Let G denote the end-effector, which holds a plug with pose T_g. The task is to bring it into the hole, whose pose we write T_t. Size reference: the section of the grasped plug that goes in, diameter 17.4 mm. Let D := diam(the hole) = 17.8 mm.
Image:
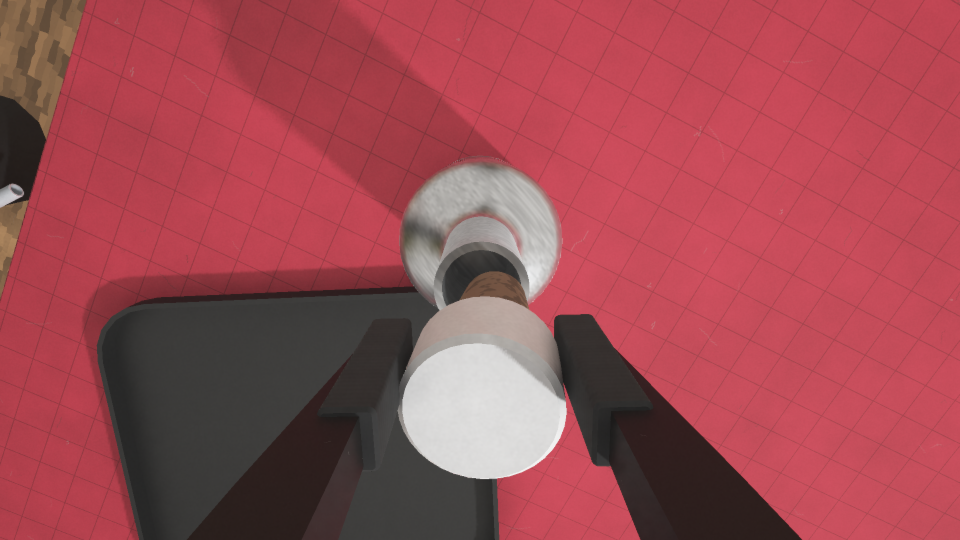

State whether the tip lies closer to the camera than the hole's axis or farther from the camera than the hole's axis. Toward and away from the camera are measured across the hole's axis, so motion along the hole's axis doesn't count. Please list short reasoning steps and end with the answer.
Tip at (494, 300), hole at (481, 288)
Gap along the axis ≈ 3.8 mm
Pushed straight in, it lands at (494, 295)
Its miss has a component of 7.4 px farther from the camera
Scale that way ≈ 4.27 px/mm
Offset = 7.4 / 4.27 = 1.7 mm
Answer: farther
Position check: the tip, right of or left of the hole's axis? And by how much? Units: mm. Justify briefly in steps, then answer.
Tip at (494, 300), hole at (481, 288)
Gap along the axis ≈ 3.8 mm
Pushed straight in, it lands at (494, 295)
Its miss has a component of 12.4 px right
Scale that way ≈ 4.44 px/mm
Offset = 12.4 / 4.44 = 2.8 mm
Answer: right, 2.8 mm
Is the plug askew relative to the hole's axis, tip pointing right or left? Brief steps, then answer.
Tip at (494, 300)
30 mm back along its center line: (485, 371)
If it were straight, that would be at (500, 354)
The difference has a component of 16.2 px left
At about 6.17 px/mm, that's 16.2 / 6.17 = 2.6 mm
Its tail end leans asin(2.6 / 30) = 5° that way, so its tip points right
Answer: right
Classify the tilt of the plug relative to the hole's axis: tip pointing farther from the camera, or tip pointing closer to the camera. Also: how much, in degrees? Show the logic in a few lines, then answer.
If it were straight, the plug would be seen about 17° from end-on
It's seen about 23° from end-on
Its tail end leans 23 - 17 = 6° farther from the camera, so its tip points closer to the camera
Answer: closer, 6°
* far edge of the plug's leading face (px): (496, 328)
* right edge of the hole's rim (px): (521, 286)
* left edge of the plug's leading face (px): (464, 301)
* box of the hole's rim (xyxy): [442, 250, 521, 326]
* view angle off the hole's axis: 16°
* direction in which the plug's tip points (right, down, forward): [0.08, -0.33, 0.94]
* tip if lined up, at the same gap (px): (481, 293)
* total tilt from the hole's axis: 7°
